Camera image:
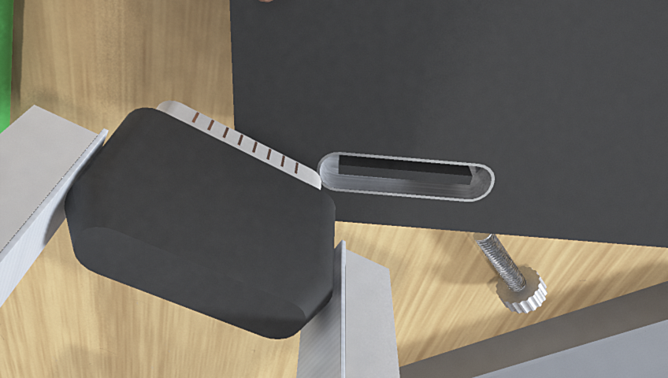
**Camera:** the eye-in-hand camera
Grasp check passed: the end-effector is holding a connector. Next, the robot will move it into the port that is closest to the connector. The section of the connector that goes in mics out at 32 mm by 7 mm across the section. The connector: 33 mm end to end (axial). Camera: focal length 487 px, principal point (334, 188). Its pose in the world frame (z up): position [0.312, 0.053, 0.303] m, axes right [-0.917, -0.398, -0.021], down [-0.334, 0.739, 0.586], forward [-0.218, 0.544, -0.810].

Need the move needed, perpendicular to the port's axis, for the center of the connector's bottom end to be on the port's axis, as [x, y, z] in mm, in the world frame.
[-30.3, -6.1, 0.0]
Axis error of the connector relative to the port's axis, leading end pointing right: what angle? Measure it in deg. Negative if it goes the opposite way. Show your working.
Leading end at (241, 151)
30 mm back along its center line: (201, 272)
If it were straight, that would be at (201, 272)
The difference has a component of 0.0 px left
At about 7.71 px/mm, that's 0.0 / 7.71 = 0.0 mm
Its tail end leans asin(0.0 / 30) = 0° that way
Answer: 0
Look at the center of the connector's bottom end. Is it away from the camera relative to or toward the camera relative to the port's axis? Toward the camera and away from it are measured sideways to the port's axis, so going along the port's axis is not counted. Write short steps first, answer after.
Leading end at (241, 151), port at (405, 177)
Gap along the axis ≈ 1.8 mm
Pushed straight in, it lands at (243, 146)
Its miss has a component of 20.7 px toward the camera
Scale that way ≈ 4.51 px/mm
Offset = 20.7 / 4.51 = 4.6 mm
Answer: Toward
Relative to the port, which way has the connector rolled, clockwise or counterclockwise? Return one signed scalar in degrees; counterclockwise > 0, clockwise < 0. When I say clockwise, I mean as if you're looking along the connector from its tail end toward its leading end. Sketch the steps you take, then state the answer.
Across its leading end, its midline runs from (156, 109) to (317, 189)
Matched to the port, that would run from (152, 144) to (329, 158)
So it's rolled about 26° clockwise
Answer: -26
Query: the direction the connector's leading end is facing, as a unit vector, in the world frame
[0.00, 0.00, -1.00]
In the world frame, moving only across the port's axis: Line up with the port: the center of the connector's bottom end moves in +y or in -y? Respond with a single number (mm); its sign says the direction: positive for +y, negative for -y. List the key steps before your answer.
Move right ≈ 30.6 mm, along [-0.94, -0.34, 0.00]
Move away from the camera ≈ 4.6 mm, along [-0.34, 0.94, 0.00]
y: 30.6 × -0.34 + 4.6 × 0.94 = -6.1 mm
Answer: -6.1
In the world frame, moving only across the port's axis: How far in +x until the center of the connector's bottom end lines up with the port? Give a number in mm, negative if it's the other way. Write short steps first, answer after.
Move right ≈ 30.6 mm, along [-0.94, -0.34, 0.00]
Move away from the camera ≈ 4.6 mm, along [-0.34, 0.94, 0.00]
x: 30.6 × -0.94 + 4.6 × -0.34 = -30.3 mm
Answer: -30.3
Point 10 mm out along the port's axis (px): (411, 210)
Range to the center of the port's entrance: 9.4 cm
